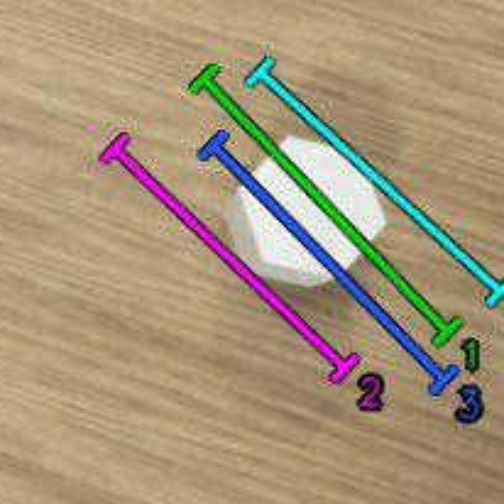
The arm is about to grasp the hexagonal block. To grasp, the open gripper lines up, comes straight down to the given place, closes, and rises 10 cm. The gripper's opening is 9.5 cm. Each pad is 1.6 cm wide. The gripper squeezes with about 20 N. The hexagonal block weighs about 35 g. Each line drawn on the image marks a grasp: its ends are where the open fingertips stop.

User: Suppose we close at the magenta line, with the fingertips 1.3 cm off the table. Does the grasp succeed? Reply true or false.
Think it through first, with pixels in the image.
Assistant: Open fingertips: (114, 148) and (344, 368)
Way in: clear.
The fingers overlap it by 2.0 cm from their tips.
They only catch its edge, so the first finger pushes it aside.
Answer: false
